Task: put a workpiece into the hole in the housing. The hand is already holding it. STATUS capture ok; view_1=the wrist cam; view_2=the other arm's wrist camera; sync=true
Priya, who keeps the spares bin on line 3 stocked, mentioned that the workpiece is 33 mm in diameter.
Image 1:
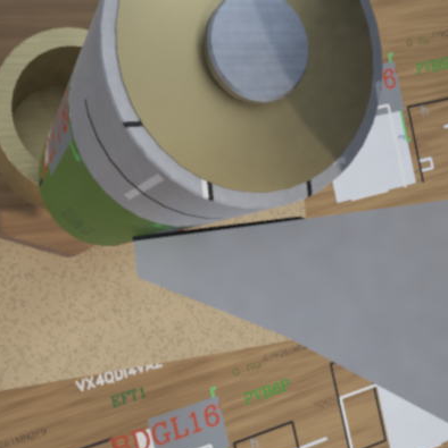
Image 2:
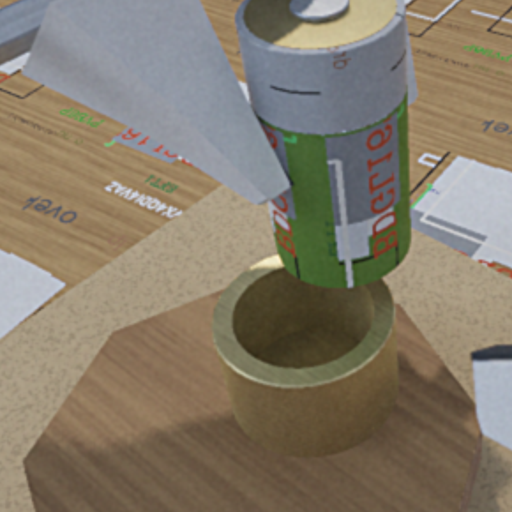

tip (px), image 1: (106, 178)
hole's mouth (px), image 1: (78, 111)
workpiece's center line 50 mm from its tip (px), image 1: (203, 93)
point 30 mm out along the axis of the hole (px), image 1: (108, 53)
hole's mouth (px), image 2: (303, 312)
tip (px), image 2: (343, 240)
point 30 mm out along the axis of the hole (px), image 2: (287, 216)
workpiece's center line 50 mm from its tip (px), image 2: (325, 58)
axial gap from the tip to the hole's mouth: 7 mm
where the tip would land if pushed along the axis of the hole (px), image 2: (345, 262)
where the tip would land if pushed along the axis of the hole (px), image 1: (98, 184)
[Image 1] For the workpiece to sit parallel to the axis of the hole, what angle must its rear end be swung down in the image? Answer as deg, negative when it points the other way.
0
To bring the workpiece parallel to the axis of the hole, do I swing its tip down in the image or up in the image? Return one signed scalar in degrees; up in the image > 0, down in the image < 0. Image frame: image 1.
0
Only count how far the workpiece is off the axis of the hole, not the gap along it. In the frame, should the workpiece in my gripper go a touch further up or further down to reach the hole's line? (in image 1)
up
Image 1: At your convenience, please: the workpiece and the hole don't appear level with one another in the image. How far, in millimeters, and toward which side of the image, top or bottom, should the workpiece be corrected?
Toward the top, 19 mm
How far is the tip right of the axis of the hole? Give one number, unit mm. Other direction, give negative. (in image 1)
5
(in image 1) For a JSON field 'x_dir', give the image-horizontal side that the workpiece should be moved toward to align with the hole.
left
